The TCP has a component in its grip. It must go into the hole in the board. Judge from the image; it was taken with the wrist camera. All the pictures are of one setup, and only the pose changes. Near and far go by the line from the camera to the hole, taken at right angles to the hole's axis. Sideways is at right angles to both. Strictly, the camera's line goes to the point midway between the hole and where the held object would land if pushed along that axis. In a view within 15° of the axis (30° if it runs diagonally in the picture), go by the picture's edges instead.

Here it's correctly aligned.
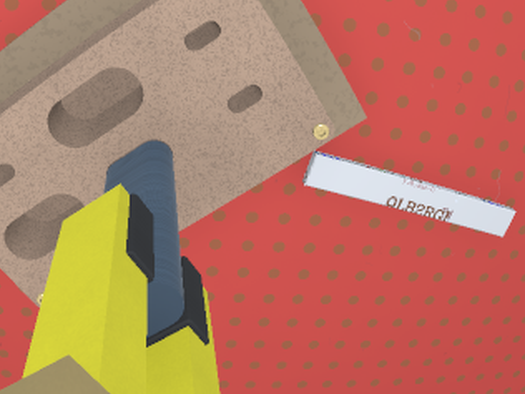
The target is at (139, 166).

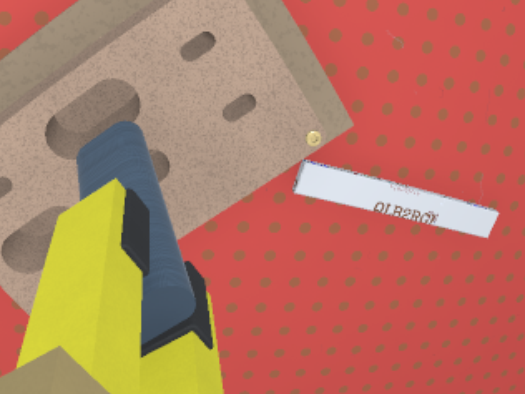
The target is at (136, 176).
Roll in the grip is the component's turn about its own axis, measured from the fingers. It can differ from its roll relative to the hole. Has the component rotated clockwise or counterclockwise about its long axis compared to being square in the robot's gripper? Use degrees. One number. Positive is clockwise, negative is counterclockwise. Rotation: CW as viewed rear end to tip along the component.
0
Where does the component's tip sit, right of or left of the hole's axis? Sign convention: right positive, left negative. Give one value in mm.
-9.7
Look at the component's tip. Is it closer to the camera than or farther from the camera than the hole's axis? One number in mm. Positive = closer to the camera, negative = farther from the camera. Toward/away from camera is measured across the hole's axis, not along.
12.7
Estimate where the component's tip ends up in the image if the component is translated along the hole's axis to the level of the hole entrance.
(109, 145)

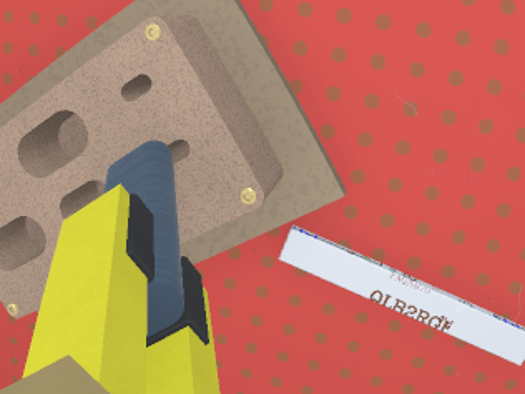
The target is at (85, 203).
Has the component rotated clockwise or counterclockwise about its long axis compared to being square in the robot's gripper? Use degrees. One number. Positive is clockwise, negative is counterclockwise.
0
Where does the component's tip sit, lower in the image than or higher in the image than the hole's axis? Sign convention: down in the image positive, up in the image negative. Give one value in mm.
-1.0
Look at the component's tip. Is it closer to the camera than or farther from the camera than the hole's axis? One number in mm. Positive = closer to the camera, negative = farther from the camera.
33.5
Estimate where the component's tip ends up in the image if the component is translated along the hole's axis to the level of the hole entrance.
(144, 164)

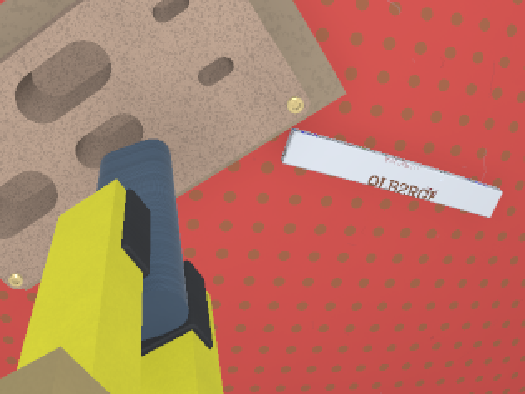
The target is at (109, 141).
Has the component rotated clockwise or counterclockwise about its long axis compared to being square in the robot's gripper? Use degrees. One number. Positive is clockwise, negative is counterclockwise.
15
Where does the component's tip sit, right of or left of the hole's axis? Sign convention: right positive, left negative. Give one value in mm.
10.3
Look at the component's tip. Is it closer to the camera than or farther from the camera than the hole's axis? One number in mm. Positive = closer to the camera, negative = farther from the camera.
-6.8
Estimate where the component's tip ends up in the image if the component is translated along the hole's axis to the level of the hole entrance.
(135, 161)

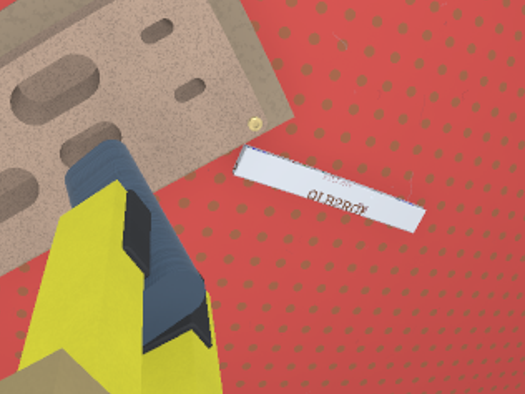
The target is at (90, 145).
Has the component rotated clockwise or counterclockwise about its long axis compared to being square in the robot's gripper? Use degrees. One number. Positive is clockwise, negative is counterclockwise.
-2
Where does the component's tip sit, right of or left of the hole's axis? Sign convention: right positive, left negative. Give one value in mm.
1.9
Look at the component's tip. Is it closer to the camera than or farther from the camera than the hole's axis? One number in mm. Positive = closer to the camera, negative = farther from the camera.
0.9
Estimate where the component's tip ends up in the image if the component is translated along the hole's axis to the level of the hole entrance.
(95, 143)

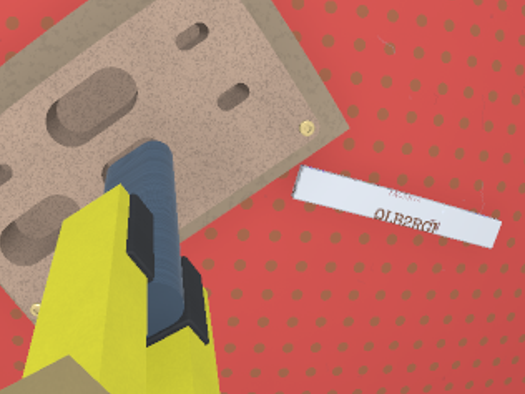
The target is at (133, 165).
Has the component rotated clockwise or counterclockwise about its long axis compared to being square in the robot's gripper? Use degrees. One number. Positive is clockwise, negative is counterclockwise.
0
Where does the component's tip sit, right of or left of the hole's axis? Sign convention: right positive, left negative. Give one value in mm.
2.1
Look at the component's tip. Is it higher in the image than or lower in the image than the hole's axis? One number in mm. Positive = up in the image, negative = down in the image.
1.2
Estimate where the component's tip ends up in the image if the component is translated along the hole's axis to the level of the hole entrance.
(139, 162)

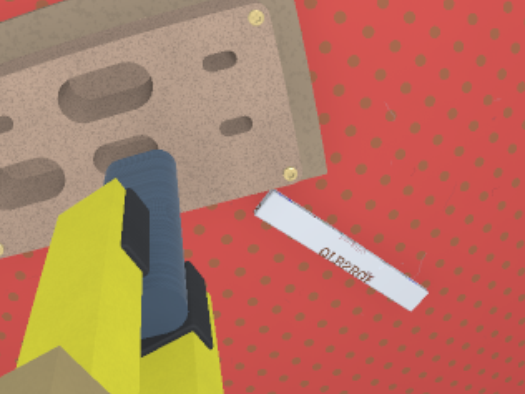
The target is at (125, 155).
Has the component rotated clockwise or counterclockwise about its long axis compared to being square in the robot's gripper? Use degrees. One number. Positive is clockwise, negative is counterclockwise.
18
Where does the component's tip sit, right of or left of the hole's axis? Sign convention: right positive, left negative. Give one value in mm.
6.2
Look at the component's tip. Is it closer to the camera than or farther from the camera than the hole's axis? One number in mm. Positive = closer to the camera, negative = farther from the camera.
3.0
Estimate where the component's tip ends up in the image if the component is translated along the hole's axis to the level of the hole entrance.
(141, 149)

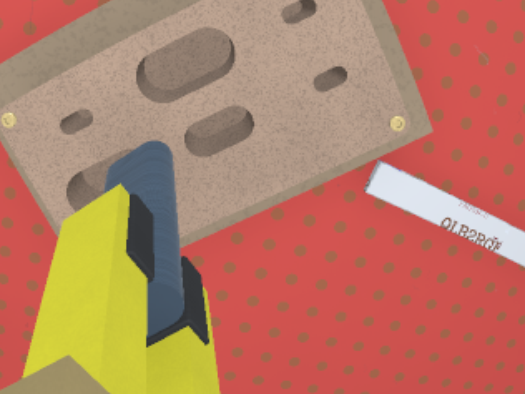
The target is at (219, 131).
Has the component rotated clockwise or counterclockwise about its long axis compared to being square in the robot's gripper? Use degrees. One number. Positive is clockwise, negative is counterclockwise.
0
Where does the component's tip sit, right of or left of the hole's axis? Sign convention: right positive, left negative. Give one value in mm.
-29.4
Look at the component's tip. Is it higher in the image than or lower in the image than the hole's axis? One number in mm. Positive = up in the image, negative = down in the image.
-12.8
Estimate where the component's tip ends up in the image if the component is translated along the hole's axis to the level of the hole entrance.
(141, 162)
